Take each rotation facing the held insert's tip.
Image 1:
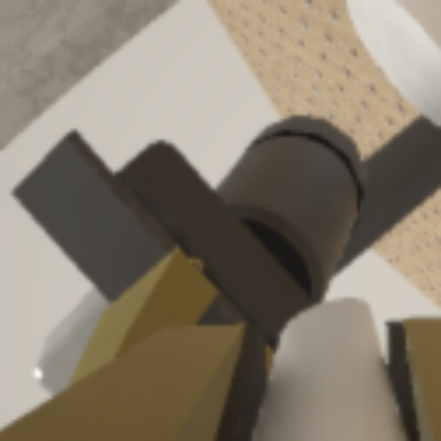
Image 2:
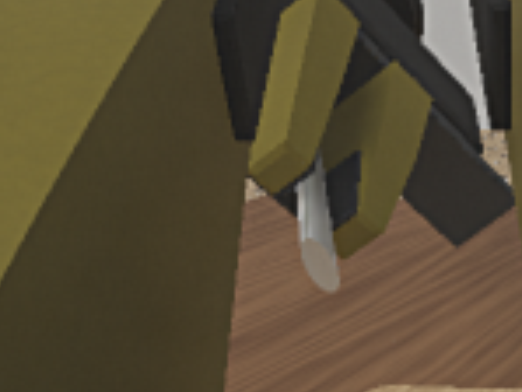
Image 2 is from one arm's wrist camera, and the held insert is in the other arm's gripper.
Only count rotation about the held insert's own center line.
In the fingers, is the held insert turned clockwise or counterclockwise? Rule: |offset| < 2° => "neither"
Clockwise
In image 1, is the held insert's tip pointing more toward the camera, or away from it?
Away
